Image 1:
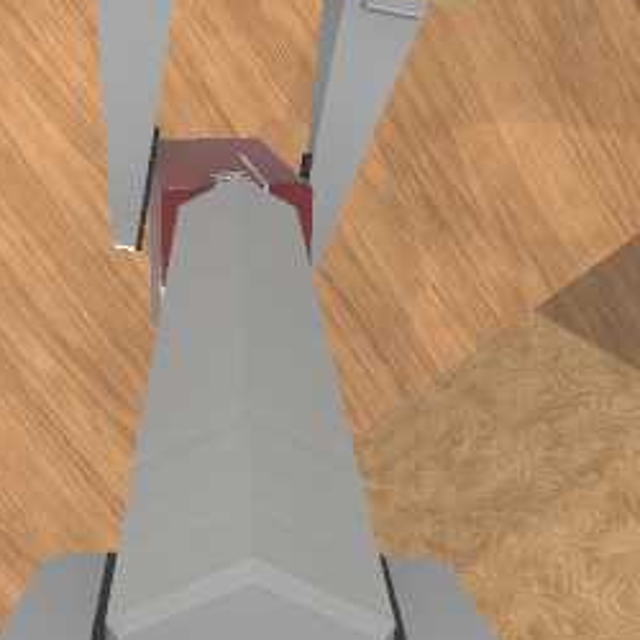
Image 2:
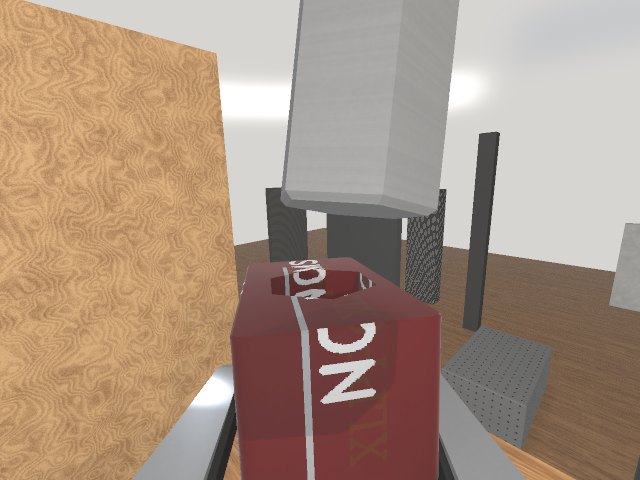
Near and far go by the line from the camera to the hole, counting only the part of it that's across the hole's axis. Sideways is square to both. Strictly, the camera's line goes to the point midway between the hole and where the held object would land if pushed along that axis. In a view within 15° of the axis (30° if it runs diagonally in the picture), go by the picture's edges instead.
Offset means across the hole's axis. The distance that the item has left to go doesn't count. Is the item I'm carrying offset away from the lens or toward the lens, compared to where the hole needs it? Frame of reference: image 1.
It's offset toward the lens.

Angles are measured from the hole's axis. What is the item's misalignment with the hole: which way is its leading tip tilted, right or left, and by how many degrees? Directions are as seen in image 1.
Right, 10 degrees
